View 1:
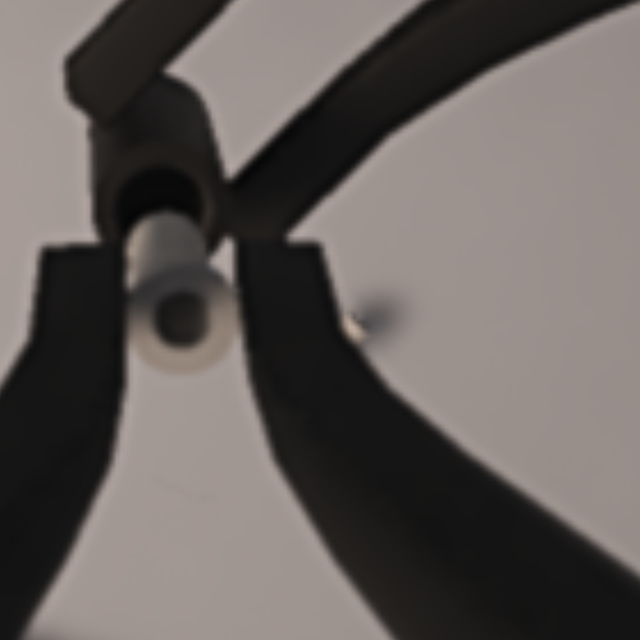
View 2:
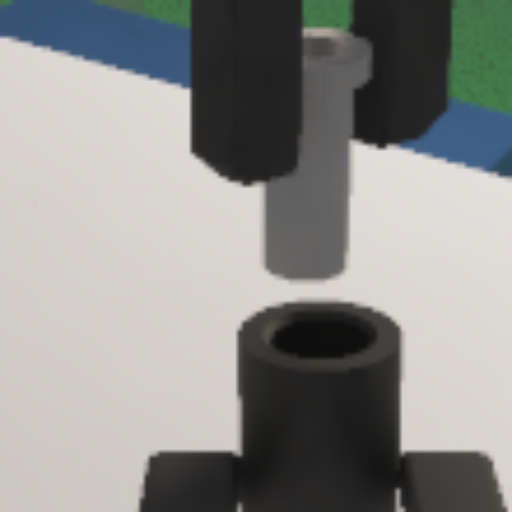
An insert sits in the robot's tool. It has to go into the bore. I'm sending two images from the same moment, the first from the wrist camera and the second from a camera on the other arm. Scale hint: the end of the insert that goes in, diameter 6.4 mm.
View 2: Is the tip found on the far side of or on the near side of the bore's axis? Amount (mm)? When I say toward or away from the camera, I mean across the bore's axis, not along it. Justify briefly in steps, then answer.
View 2: tip at x=305, y=263, bore at x=320, y=333
View 1: tip at x=166, y=249, bore at x=162, y=210
Let g be the gap along the axis, d the offset away from view 2's camera, and s the offset to the right in view 2
s ≈ -1.2 mm
In view 2 it looks 5.3 mm out along the axis: 0.9 g + 0.43 d = 5.3
In view 1 it looks -0.2 mm across the axis (right is positive): -0.79 d - 0.62 s = -0.2
Solving: g = 5.3 mm, d = 1.2 mm
=> far side, 1.2 mm

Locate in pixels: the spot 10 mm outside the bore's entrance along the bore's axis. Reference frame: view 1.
x=168, y=251

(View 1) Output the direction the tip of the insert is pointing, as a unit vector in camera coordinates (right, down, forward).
[-0.08, -0.14, 0.99]

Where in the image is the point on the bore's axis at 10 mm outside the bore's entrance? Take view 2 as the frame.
x=321, y=211

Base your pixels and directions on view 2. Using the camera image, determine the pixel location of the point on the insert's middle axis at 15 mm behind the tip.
x=310, y=75

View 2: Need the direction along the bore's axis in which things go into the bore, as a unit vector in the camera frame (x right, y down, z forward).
[0.00, 0.93, 0.36]

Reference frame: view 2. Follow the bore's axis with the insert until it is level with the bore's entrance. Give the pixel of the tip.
x=304, y=327

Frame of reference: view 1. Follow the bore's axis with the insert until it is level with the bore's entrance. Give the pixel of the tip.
x=163, y=228

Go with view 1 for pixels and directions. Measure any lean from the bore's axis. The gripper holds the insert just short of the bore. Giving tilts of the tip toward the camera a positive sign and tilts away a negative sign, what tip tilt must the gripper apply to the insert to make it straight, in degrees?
+3°

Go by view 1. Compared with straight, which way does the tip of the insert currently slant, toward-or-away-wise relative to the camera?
Away from the camera
